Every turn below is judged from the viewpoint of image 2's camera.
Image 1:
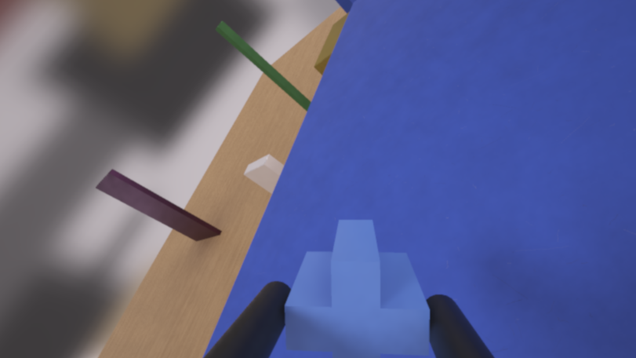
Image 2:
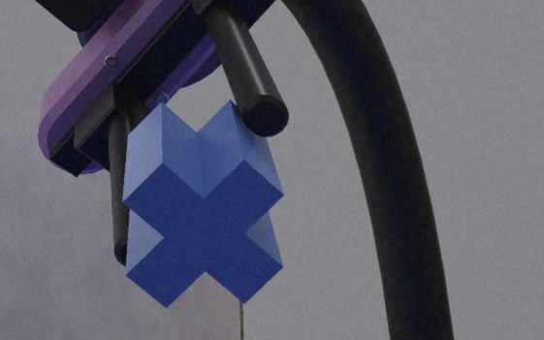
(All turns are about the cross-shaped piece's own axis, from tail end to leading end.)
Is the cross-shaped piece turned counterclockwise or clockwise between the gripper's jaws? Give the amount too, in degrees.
Clockwise, 2.9°
